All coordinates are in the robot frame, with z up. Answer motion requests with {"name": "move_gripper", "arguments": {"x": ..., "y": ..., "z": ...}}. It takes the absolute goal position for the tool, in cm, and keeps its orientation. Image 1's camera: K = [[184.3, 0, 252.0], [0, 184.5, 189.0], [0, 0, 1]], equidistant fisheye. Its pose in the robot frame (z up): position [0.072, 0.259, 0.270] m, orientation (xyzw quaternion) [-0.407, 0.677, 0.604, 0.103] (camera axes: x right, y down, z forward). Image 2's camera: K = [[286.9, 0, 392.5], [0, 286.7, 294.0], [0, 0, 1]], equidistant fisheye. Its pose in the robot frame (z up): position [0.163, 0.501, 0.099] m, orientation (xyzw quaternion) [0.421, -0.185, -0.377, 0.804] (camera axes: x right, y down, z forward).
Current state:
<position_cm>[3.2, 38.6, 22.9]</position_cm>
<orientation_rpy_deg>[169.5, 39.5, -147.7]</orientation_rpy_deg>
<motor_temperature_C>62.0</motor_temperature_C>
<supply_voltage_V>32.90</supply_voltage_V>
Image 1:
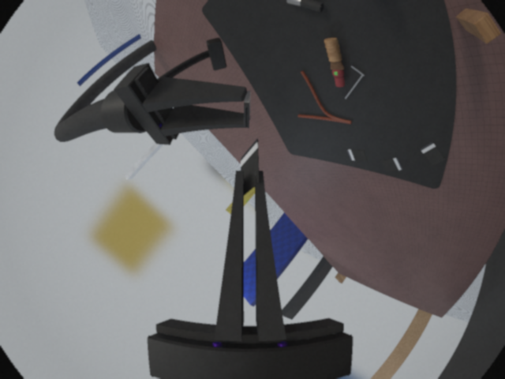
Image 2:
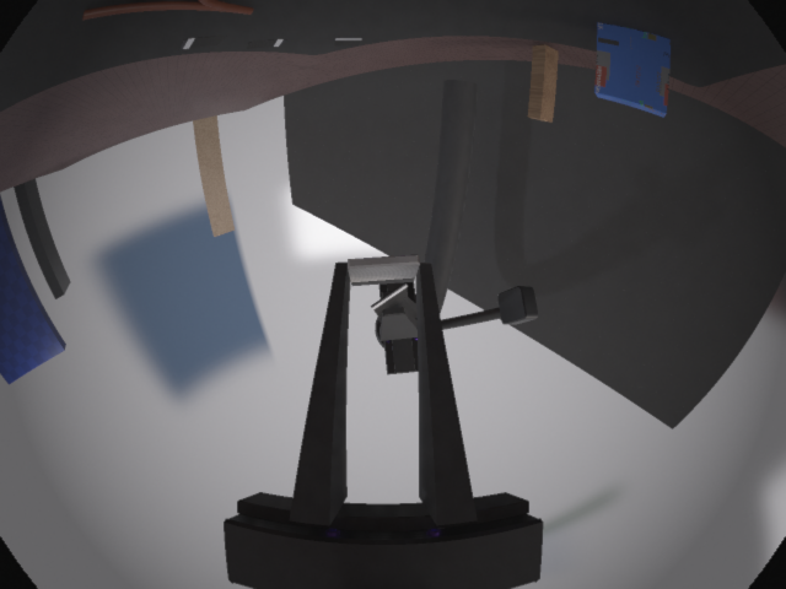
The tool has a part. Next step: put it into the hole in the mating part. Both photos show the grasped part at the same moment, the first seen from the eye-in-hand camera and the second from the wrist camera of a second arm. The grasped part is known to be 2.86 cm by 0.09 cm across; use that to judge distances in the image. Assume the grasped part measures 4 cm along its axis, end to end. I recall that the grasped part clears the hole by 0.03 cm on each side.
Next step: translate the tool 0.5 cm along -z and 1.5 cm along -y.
{"name": "move_gripper", "arguments": {"x": 3.2, "y": 37.1, "z": 22.4}}
